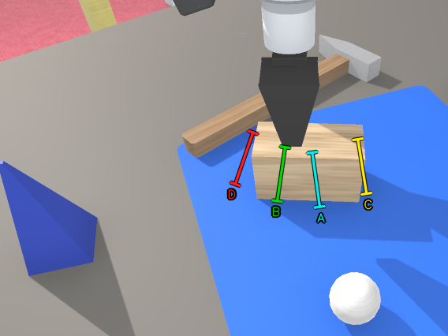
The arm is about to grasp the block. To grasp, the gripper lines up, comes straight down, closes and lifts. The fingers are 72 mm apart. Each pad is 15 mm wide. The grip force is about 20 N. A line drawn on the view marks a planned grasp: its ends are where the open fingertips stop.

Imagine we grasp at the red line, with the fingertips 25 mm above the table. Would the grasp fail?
Yes.
